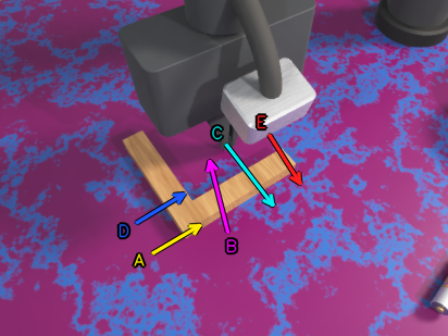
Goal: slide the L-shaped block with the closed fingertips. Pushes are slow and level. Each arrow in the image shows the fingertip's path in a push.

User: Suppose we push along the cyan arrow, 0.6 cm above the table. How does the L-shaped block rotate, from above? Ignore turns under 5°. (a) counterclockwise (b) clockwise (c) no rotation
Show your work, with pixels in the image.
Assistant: The push goes from [226, 144] to [272, 204].
In the image, it goes mostly down.
The center of mass is at [200, 182].
The push's line passes right of the center of mass.
Pushing down, right of the center of mass, turns it clockwise.
Answer: b
